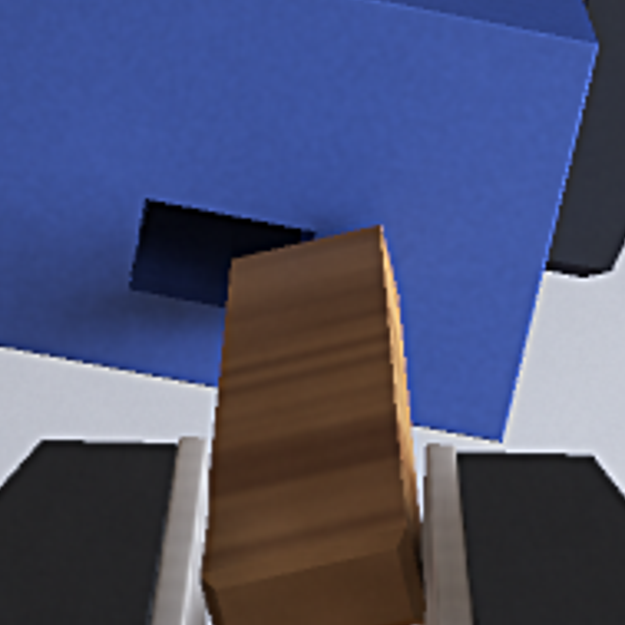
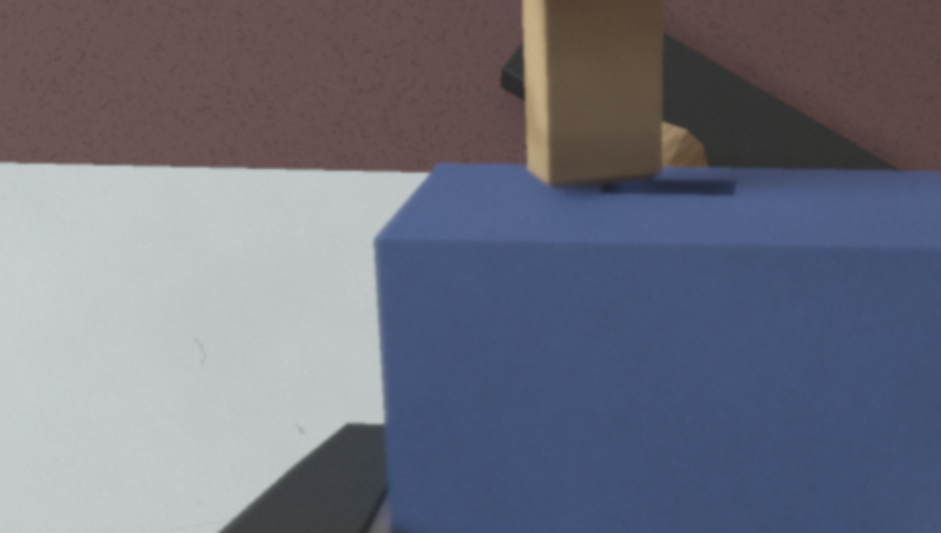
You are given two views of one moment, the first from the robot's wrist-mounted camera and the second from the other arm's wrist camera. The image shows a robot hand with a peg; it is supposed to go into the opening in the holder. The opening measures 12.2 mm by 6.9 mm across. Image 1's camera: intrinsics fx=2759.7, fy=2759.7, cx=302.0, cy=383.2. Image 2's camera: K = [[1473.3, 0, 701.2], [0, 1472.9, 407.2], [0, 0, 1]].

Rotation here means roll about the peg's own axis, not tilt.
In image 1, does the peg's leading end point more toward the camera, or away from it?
Away
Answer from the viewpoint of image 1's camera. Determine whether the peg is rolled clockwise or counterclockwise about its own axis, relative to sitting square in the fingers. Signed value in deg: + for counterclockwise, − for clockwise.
+15
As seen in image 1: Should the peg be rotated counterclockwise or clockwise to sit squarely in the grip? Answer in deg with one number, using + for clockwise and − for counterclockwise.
+15
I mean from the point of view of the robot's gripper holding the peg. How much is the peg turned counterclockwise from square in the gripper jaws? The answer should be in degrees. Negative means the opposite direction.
+15
